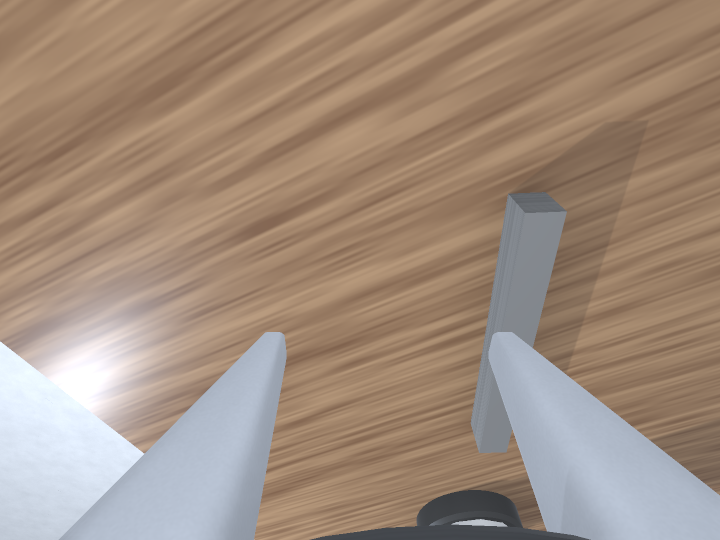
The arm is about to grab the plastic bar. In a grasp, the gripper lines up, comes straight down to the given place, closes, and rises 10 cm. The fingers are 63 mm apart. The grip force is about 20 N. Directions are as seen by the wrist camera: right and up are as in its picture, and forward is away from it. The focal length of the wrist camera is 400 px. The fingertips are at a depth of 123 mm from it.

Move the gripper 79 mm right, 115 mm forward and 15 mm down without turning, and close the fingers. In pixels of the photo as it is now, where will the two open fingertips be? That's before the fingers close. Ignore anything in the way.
(454, 333) and (559, 333)

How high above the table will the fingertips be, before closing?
5 mm

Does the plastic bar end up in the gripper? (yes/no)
yes

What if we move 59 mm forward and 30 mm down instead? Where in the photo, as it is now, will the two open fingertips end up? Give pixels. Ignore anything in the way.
(309, 387) and (448, 386)

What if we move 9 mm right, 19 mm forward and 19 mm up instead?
(322, 280) and (499, 280)

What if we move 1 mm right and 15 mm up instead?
(287, 296) and (491, 296)

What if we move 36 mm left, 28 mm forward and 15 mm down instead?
(203, 370) and (370, 369)

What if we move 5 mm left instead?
(270, 344) and (475, 344)

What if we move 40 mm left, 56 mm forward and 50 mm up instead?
(220, 209) and (361, 209)

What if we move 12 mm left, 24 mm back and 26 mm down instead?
(218, 468) and (473, 467)

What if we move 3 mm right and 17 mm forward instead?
(304, 335) and (484, 335)
